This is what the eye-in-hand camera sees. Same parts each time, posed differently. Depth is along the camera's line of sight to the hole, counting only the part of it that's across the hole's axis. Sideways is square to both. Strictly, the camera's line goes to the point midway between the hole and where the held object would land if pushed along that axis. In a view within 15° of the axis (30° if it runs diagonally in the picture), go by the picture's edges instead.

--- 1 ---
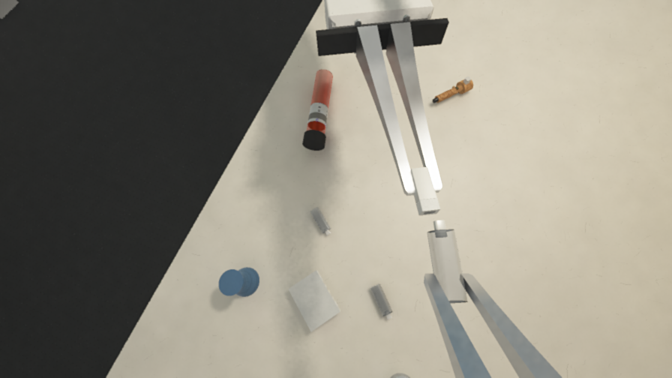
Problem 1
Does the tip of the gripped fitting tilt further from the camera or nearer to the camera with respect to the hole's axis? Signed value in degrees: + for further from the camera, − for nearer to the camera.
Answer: -6
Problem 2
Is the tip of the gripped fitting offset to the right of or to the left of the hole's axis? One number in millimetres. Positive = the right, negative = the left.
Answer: 3.1
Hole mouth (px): [429, 212]

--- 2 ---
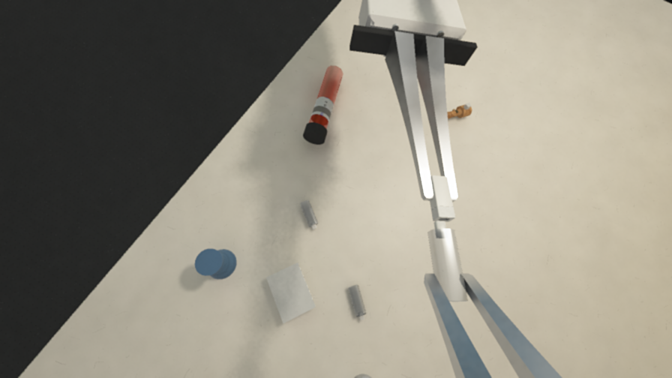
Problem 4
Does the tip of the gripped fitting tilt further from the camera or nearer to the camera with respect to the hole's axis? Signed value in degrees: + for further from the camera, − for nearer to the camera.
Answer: 0
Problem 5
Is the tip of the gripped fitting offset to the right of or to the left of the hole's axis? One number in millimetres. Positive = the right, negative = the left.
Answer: -2.4
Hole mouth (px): [443, 219]

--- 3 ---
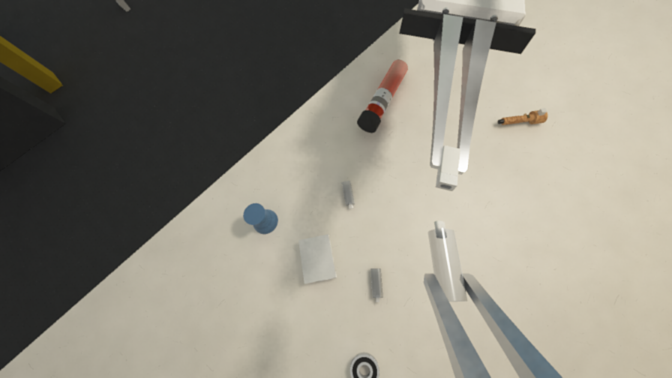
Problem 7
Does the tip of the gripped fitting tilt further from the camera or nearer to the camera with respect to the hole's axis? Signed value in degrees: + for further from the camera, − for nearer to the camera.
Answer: -5
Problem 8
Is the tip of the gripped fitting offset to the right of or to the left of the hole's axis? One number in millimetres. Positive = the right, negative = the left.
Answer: -1.3
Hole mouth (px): [446, 186]

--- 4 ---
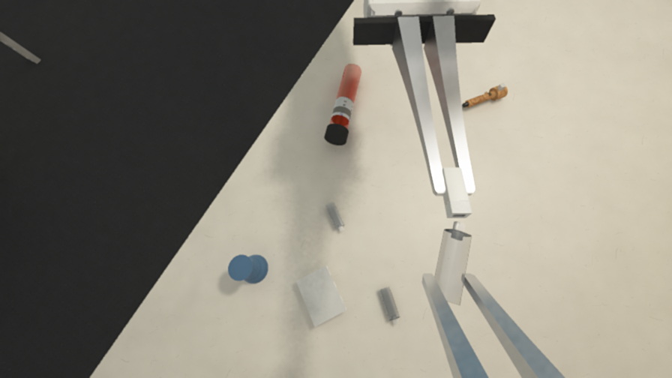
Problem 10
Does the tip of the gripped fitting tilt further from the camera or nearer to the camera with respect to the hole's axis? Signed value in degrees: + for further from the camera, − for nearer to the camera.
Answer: -1
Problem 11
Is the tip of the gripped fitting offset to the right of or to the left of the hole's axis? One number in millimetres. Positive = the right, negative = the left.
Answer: -0.5
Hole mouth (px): [459, 215]

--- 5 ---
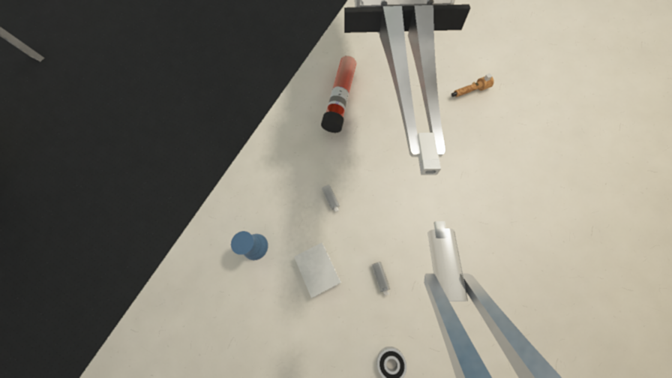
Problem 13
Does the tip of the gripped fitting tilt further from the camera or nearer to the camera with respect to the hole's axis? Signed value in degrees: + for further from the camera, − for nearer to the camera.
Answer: 0
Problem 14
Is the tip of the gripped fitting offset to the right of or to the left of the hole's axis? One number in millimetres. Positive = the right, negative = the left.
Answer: 0.0
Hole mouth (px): [430, 172]

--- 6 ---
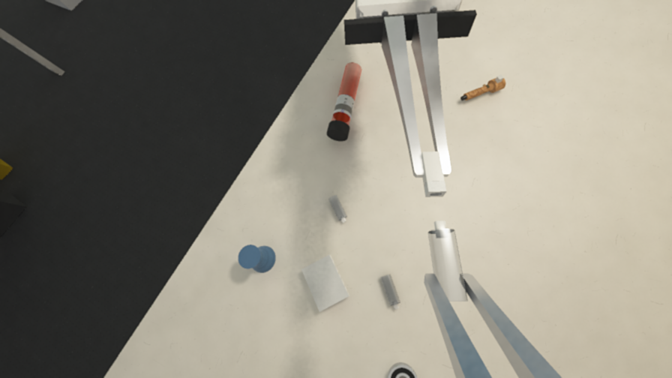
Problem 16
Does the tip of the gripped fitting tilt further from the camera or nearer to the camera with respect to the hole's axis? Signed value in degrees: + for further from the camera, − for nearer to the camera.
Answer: -1
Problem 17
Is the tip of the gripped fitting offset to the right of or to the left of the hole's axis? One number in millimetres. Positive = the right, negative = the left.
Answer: -0.5
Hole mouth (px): [435, 194]

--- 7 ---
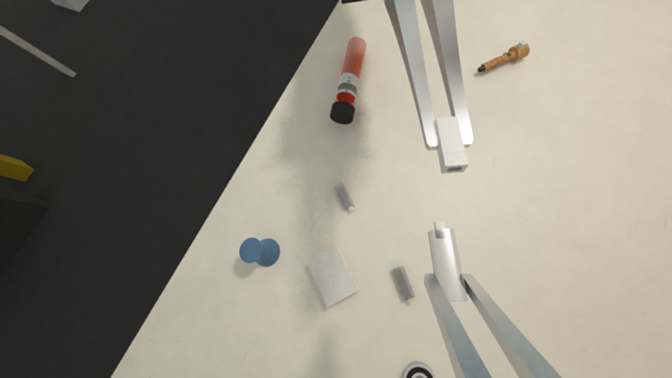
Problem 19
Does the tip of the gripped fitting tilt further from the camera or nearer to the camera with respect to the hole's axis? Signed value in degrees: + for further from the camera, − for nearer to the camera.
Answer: 2
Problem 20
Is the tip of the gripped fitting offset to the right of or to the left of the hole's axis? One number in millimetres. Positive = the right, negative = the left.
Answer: -10.4
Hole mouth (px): [454, 169]

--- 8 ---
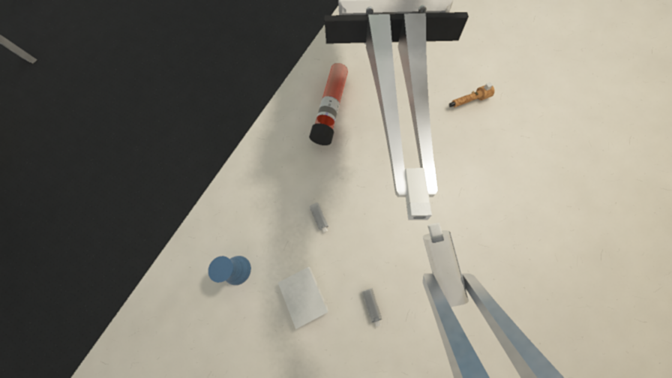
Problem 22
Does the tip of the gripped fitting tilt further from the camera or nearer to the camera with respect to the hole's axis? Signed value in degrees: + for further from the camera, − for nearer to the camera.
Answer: -31
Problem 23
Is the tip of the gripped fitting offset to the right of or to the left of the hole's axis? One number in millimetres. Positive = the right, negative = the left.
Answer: 5.5
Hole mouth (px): [419, 217]
